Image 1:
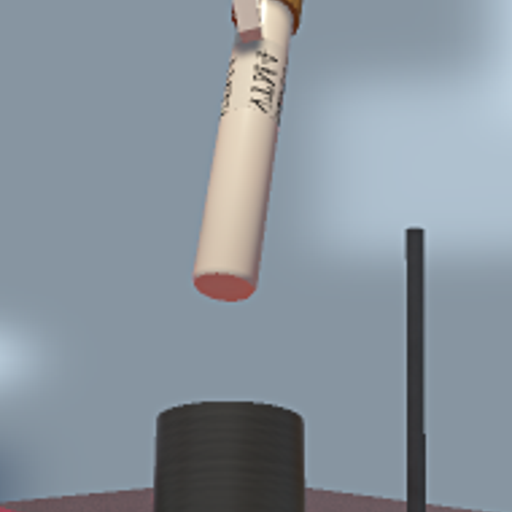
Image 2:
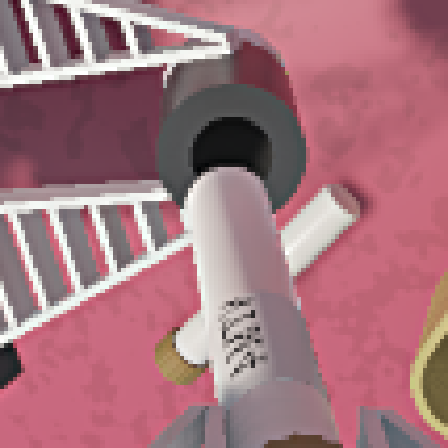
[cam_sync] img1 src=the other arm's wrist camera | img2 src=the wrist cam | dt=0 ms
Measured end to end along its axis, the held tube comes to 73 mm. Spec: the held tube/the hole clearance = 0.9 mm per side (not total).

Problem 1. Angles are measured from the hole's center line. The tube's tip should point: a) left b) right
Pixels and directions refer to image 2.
b

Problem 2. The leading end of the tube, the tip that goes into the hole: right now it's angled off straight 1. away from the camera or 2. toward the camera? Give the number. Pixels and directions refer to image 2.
2

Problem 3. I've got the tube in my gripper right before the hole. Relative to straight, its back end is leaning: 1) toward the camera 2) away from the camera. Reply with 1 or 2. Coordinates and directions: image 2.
2

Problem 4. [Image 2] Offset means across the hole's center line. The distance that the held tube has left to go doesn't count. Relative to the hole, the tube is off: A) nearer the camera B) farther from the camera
A

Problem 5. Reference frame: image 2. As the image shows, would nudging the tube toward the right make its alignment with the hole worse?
No
